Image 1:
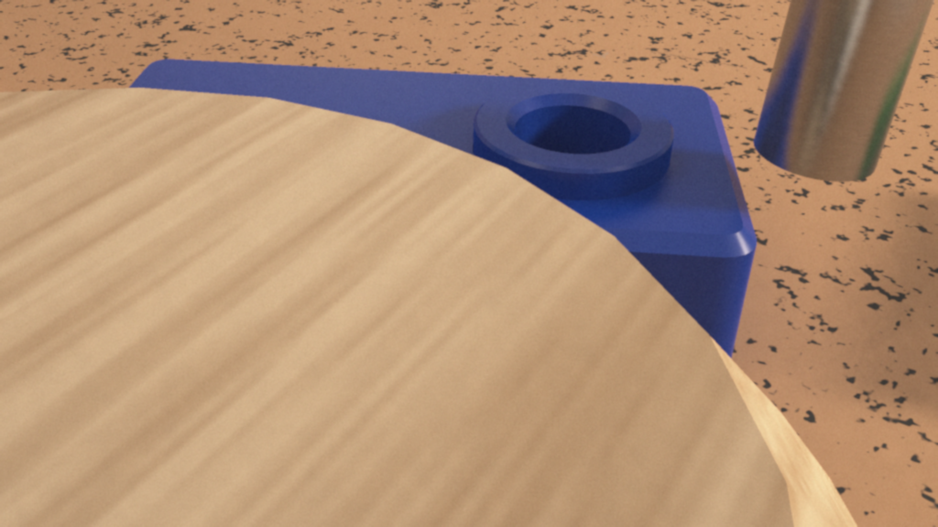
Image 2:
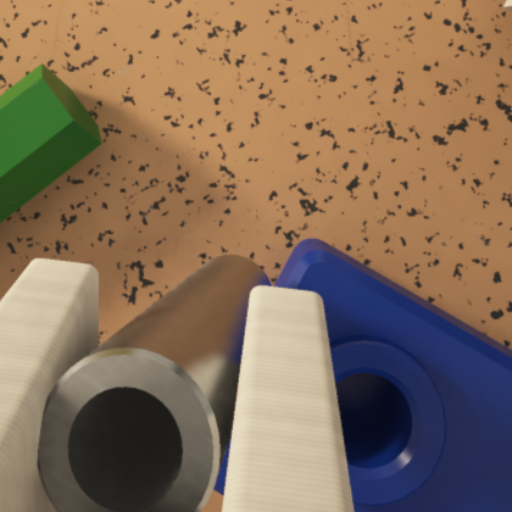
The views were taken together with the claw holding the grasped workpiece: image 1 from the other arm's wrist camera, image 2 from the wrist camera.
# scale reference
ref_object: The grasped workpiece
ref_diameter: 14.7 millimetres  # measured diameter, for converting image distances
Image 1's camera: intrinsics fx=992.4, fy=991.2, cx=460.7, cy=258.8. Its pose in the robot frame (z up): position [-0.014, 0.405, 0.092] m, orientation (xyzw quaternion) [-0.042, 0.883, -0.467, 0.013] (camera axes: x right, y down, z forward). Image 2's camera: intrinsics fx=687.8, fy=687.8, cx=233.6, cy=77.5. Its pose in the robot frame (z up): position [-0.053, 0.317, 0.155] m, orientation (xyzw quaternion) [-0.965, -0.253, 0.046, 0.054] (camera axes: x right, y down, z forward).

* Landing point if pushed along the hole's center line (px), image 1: (813, 156)
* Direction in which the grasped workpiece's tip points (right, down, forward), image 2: [0.12, 0.14, 0.98]
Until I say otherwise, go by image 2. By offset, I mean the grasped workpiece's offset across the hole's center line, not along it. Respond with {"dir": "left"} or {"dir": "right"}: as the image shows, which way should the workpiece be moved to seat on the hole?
{"dir": "right"}
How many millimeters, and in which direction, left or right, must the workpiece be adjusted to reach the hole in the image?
23 mm, right
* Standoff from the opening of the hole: 1 mm
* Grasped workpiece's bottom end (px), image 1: (814, 152)
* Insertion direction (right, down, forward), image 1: [-0.02, 0.83, 0.56]
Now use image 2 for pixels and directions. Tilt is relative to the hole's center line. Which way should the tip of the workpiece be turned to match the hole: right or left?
Left
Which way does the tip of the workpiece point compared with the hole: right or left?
Right
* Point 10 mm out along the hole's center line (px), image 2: (375, 447)
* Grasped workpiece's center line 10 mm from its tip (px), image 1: (837, 76)
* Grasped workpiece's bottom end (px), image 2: (230, 298)
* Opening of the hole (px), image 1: (573, 122)
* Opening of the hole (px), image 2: (367, 423)
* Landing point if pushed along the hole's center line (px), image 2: (231, 298)
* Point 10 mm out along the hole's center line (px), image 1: (579, 49)
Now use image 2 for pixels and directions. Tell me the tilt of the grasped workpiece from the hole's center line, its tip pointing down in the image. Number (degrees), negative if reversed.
1
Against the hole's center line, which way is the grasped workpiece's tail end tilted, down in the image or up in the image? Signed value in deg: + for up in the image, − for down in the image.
1
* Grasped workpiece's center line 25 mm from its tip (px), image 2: (207, 331)
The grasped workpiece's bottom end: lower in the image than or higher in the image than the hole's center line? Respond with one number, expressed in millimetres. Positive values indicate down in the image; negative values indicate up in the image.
-20
